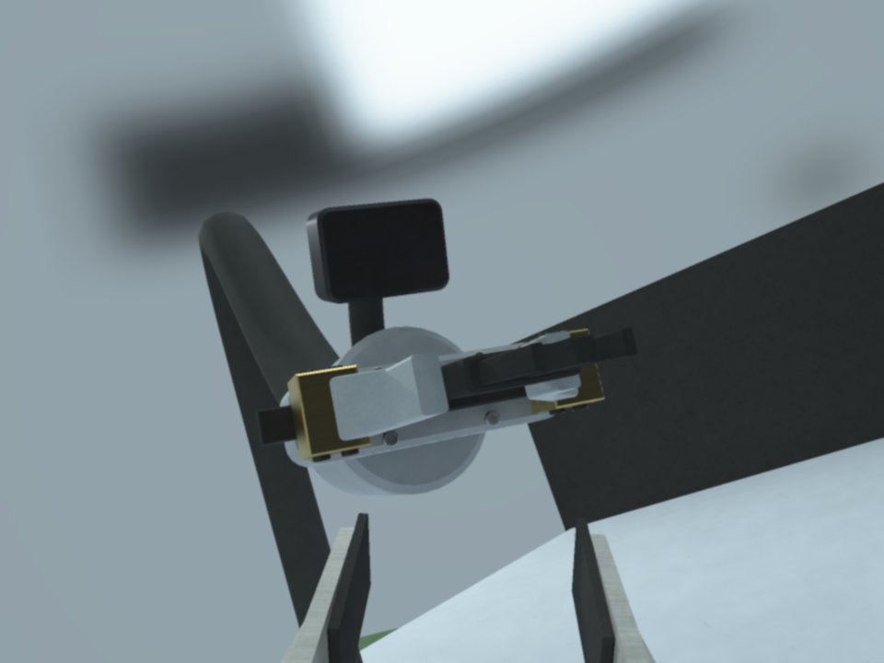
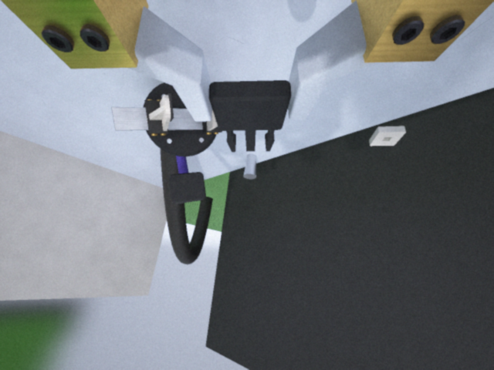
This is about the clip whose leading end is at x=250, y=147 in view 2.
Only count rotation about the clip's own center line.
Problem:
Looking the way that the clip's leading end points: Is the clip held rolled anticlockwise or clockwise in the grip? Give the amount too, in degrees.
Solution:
0°
